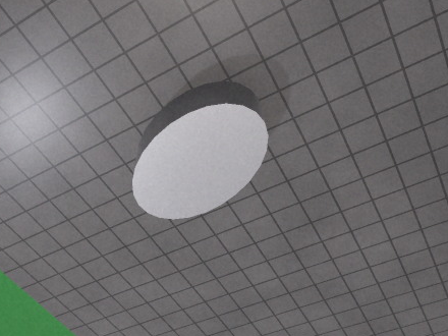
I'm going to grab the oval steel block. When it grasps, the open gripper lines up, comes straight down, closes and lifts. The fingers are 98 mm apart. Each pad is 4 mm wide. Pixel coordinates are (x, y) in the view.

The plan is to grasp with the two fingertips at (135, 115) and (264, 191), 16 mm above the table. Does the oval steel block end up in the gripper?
Yes
